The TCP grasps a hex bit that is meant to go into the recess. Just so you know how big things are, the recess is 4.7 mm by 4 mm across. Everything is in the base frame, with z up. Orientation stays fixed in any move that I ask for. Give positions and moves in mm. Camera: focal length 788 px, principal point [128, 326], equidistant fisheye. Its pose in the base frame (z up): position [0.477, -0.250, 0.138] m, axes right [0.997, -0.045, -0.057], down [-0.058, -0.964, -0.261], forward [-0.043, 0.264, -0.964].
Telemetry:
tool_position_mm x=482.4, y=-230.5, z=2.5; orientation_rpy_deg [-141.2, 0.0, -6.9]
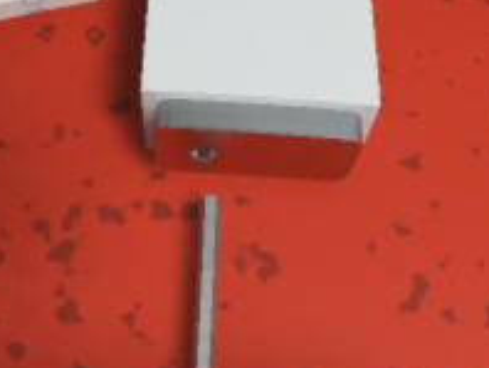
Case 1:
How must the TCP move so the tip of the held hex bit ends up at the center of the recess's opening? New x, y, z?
x=481.5, y=-223.4, z=6.5
